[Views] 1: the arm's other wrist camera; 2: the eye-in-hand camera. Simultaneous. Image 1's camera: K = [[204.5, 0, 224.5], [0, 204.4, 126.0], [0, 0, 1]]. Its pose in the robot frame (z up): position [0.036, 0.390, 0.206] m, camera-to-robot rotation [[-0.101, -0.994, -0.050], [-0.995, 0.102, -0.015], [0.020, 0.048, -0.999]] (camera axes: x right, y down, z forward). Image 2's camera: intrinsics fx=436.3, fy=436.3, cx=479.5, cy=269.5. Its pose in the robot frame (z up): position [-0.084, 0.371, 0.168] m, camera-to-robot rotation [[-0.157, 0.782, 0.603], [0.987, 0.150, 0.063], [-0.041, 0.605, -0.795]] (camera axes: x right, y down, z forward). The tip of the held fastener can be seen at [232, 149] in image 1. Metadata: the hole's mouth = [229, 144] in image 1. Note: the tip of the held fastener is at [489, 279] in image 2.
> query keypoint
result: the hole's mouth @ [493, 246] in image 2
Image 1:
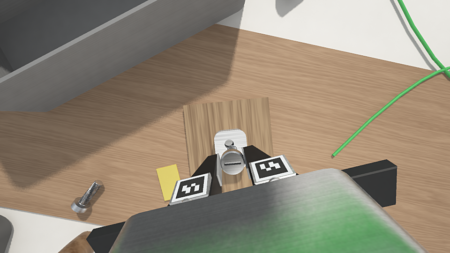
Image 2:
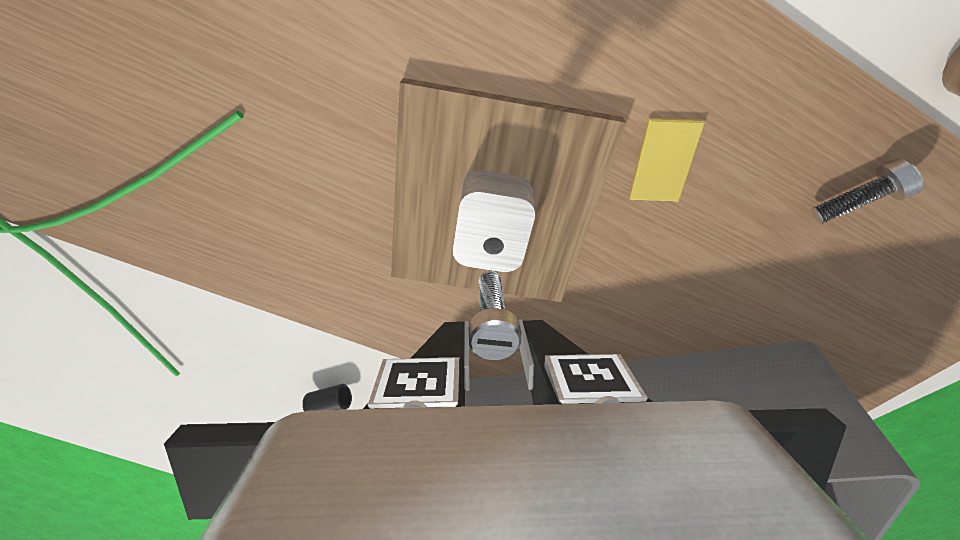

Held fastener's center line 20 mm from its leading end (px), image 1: [232, 157]
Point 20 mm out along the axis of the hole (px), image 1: [230, 147]
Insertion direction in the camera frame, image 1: [-0.02, -0.05, 1.00]
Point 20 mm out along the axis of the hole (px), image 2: [492, 277]
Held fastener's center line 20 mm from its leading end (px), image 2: [492, 315]
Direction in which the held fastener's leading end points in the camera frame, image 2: [-0.03, -0.54, 0.84]
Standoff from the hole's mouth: 23.4 mm
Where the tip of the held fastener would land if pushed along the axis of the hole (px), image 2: [491, 242]
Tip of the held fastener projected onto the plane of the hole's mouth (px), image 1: [230, 145]
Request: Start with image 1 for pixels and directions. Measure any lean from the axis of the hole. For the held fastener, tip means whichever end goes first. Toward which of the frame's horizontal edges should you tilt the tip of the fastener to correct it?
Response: Toward the bottom edge
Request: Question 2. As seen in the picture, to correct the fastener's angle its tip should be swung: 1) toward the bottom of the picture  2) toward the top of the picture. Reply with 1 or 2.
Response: 1
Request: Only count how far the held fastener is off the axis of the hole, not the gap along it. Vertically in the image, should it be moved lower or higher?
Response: Higher
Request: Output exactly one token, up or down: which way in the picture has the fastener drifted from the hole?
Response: down
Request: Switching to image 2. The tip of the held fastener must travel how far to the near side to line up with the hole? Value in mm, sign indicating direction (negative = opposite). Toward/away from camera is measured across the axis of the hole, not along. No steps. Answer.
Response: -1.6
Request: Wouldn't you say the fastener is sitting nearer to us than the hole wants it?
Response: Yes
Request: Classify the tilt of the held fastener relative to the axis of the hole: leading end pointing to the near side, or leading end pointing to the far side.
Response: Far side
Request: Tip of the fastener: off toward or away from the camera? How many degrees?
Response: Away, 5°
